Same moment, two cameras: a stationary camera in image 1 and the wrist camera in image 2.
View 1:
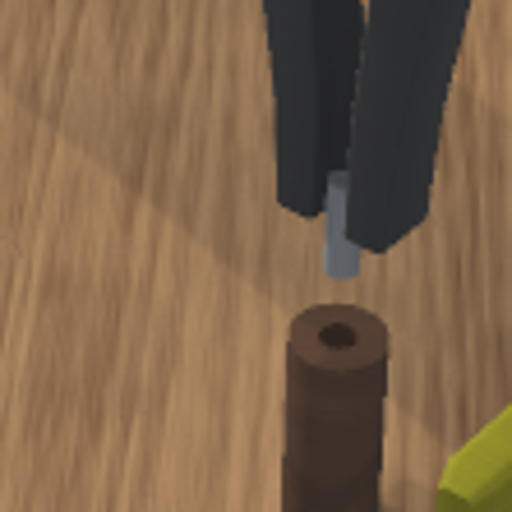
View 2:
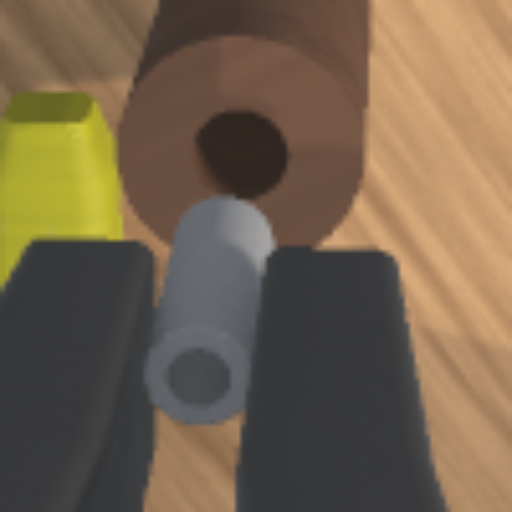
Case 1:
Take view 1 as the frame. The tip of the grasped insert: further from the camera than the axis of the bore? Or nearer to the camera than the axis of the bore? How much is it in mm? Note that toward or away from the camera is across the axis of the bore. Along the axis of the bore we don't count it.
0.1 mm nearer
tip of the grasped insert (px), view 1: (341,267)
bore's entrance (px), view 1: (338,336)
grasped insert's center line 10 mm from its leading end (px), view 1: (343,224)
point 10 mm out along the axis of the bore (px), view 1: (340,293)
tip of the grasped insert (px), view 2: (223,242)
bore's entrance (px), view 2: (239,155)
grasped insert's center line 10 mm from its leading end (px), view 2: (211,306)
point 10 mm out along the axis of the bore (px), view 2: (230,208)
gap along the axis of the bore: 16.2 mm
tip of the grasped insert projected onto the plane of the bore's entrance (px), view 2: (240,153)
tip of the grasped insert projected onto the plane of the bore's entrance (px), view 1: (338,336)
